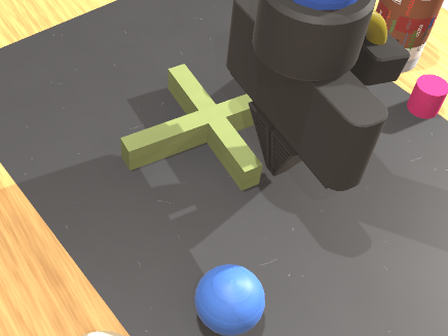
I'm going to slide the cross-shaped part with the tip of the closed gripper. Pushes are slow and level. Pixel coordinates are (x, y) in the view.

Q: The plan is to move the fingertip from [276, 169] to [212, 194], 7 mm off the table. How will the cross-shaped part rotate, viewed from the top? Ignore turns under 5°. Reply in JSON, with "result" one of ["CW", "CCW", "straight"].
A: {"result": "CW"}
